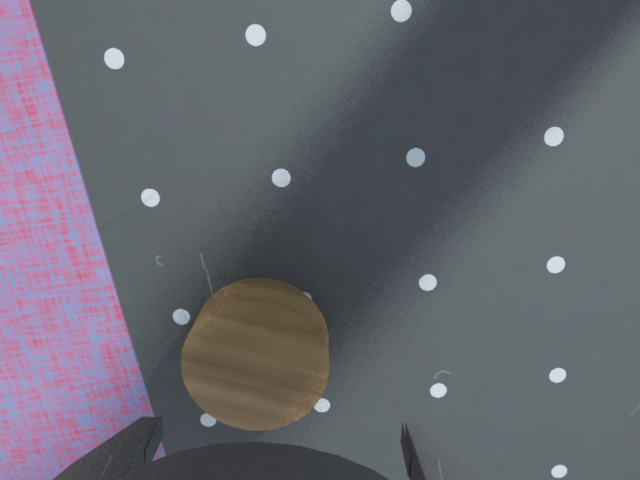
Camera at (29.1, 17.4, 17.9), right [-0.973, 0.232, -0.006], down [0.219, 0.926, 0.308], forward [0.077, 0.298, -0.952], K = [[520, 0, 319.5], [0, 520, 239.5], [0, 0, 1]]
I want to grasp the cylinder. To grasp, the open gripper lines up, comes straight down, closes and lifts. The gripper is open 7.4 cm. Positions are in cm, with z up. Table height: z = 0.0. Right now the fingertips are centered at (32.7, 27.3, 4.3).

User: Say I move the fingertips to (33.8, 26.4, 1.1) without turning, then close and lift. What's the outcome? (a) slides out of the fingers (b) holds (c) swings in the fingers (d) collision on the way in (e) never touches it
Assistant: b
